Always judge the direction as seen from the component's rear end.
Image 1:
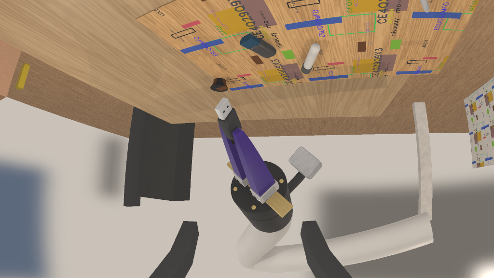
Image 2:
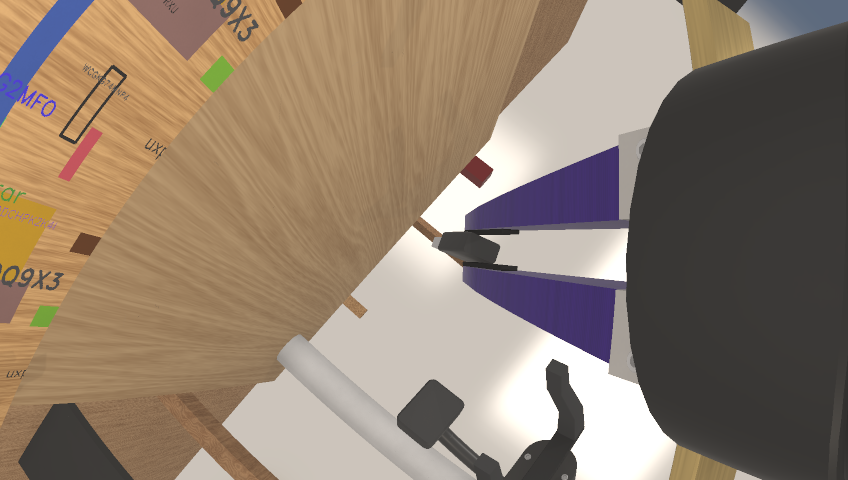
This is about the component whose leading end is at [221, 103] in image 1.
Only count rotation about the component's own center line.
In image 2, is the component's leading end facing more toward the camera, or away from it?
away

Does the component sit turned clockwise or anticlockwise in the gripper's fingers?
clockwise
